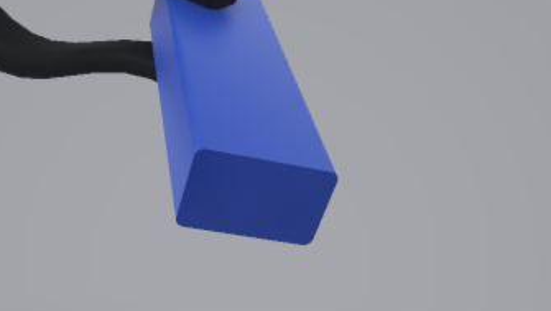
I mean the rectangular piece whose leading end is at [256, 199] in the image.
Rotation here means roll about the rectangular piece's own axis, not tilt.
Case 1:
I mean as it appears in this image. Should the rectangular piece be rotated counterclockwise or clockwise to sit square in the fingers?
counterclockwise

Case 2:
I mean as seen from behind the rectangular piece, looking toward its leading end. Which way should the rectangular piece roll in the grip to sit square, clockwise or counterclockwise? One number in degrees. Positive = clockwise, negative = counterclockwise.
5.6

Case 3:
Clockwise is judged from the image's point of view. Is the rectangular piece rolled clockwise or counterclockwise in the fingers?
clockwise
